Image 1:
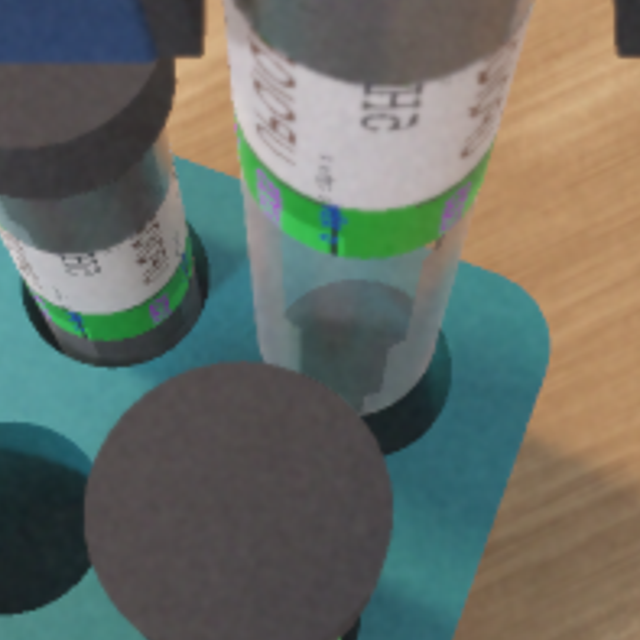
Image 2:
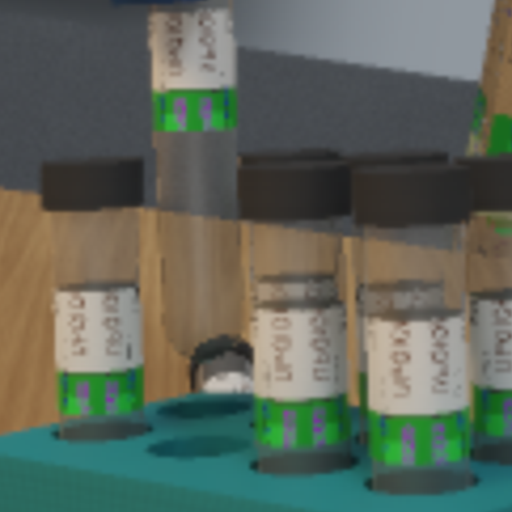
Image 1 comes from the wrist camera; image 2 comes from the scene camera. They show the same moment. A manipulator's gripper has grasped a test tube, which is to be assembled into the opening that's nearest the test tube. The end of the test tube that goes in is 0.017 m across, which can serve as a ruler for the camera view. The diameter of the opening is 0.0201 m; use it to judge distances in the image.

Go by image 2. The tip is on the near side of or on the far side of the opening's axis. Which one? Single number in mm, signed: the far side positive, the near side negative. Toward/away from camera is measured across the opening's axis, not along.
-2.2
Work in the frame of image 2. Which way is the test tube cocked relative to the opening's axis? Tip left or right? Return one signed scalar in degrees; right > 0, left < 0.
0.0
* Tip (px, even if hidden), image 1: (344, 352)
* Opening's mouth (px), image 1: (358, 367)
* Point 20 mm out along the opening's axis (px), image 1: (365, 306)
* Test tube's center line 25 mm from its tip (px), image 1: (353, 262)
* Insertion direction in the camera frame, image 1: [-0.07, 0.27, 0.96]
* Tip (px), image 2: (205, 360)
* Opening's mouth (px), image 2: (203, 408)
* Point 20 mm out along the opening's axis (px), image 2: (200, 313)
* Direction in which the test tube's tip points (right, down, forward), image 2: [0.04, 1.00, 0.03]
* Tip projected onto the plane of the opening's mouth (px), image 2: (207, 410)
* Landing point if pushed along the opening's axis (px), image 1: (342, 381)
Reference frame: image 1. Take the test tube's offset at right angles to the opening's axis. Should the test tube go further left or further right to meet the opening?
right
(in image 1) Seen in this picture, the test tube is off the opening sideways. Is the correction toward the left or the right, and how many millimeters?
Toward the right, 1.5 mm
